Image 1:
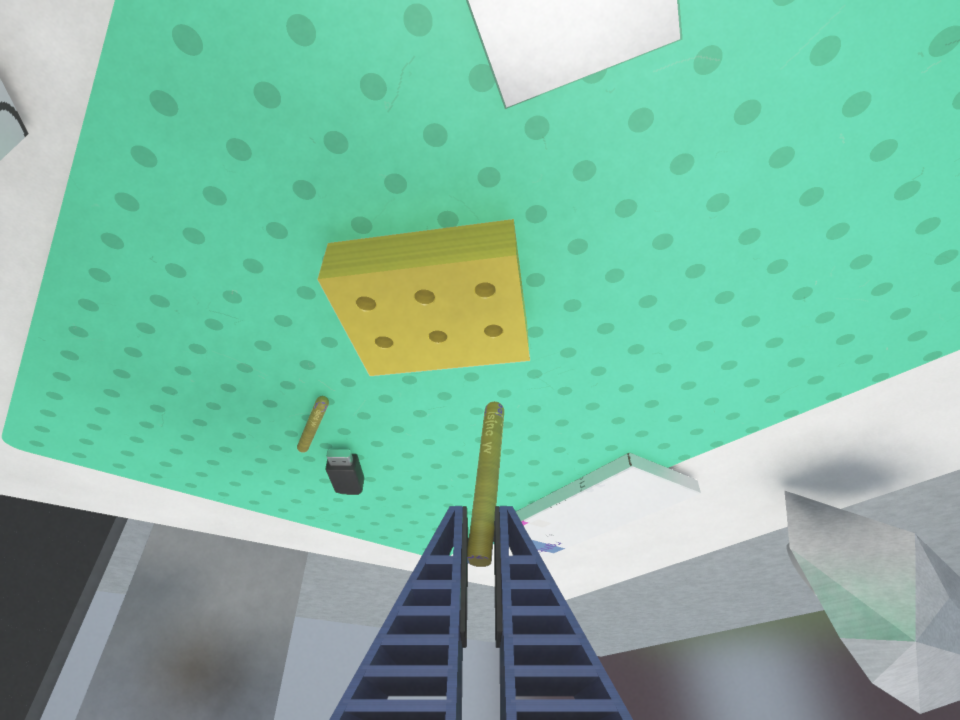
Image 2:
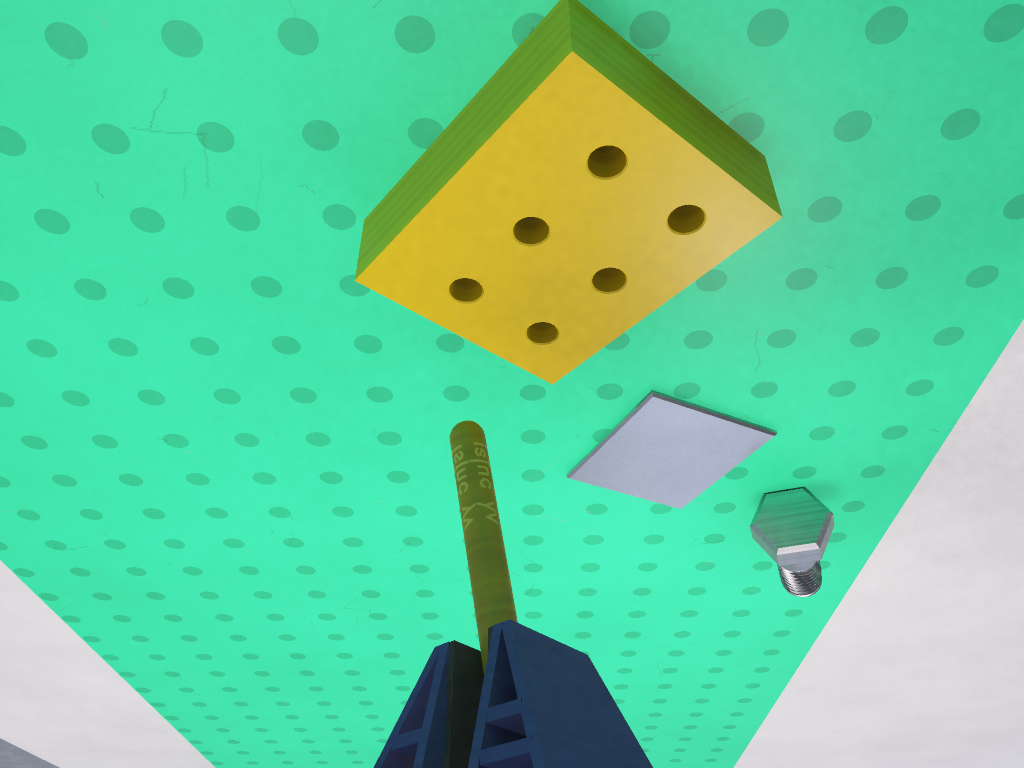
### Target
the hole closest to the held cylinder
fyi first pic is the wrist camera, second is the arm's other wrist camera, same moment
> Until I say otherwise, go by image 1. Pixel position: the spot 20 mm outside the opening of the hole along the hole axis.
(494, 382)
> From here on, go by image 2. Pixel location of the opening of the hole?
(465, 291)
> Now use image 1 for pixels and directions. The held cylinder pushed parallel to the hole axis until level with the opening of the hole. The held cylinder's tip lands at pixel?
(493, 328)
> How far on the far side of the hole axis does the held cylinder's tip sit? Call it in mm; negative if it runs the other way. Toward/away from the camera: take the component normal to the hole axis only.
-1.3
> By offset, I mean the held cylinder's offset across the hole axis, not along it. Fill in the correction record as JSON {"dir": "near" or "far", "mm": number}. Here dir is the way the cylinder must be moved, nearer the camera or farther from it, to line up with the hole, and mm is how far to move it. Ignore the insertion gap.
{"dir": "far", "mm": 1.3}
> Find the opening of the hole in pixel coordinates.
(493, 331)
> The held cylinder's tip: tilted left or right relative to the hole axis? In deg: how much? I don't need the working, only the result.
5° right
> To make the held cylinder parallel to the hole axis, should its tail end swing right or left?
Right
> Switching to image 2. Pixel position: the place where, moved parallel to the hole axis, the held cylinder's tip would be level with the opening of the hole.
(470, 295)
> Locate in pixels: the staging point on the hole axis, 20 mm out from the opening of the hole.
(461, 379)
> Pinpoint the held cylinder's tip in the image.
(465, 423)
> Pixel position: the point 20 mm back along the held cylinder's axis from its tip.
(483, 537)
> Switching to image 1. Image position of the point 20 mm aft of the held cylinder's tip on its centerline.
(489, 463)
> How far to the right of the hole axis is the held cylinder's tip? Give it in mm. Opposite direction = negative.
0.1
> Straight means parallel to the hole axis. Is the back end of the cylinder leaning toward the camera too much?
Yes
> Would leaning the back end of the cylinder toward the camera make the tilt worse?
Yes
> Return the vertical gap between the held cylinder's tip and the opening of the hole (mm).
28.2
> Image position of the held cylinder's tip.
(495, 403)
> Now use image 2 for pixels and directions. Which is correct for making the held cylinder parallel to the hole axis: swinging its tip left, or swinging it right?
Right
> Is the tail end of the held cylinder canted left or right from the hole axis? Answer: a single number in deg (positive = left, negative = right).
-10
